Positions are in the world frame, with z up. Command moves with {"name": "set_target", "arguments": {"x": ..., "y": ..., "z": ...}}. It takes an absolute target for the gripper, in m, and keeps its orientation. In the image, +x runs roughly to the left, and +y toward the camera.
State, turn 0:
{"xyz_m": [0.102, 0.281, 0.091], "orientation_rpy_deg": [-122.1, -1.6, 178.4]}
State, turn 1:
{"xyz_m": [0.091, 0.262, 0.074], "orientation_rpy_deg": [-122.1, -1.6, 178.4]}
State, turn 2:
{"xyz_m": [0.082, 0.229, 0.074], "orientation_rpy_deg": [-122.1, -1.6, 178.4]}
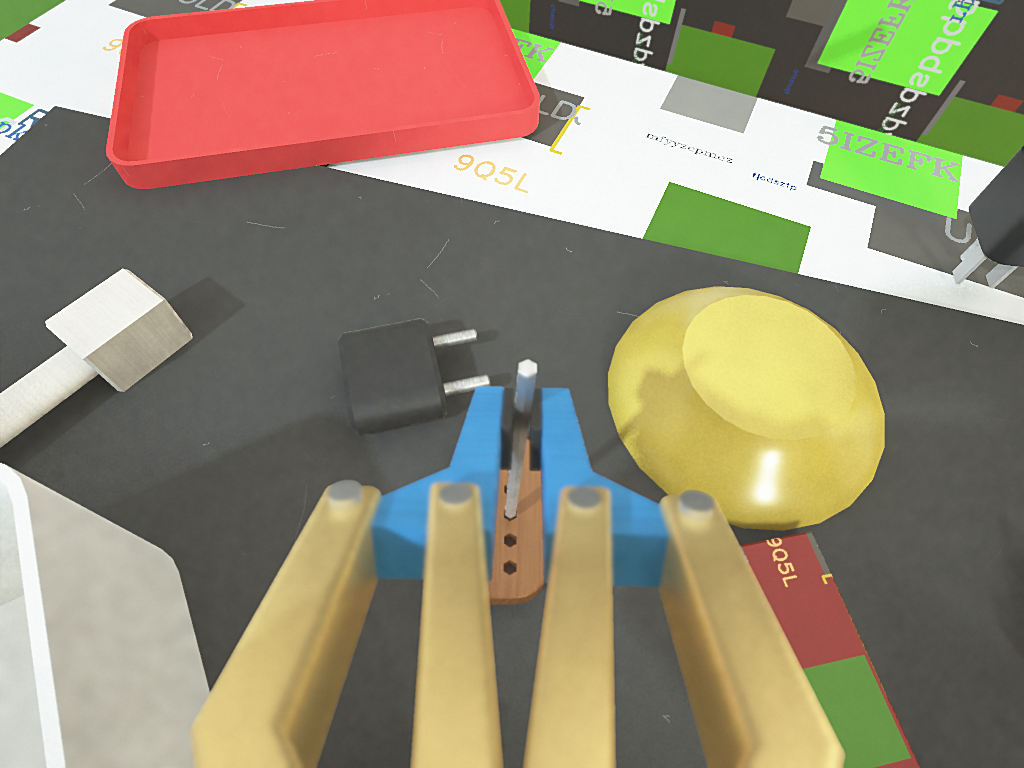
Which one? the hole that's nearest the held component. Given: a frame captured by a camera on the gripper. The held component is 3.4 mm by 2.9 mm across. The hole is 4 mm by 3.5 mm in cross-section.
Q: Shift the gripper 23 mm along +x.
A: {"name": "set_target", "arguments": {"x": 0.105, "y": 0.229, "z": 0.074}}
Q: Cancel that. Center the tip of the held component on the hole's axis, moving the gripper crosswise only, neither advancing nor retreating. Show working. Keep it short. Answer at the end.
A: Now at [0.082, 0.229, 0.074]
Move by [0.000, -0.001, 0.000]
x: 0.082 + 0.000 = 0.082
y: 0.229 - 0.001 = 0.228
z: 0.074 + 0.000 = 0.074
Answer: {"name": "set_target", "arguments": {"x": 0.082, "y": 0.228, "z": 0.074}}
